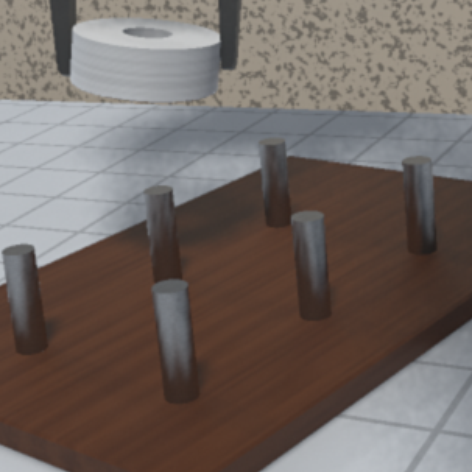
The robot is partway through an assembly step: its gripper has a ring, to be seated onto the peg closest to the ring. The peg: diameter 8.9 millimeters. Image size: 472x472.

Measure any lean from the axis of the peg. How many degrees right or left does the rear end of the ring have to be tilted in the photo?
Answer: 10° left.
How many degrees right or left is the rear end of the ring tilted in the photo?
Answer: 10° right.
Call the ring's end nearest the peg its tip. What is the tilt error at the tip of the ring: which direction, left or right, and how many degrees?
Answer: Left, 10°
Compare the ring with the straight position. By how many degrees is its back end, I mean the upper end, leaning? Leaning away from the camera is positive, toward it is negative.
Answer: -2°
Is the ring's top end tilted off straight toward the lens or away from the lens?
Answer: Toward the lens, 2 degrees.
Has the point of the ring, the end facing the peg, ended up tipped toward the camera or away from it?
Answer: Away from it
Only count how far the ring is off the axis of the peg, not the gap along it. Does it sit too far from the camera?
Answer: Yes.
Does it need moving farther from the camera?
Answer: No.
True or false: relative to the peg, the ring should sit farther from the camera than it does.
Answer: False
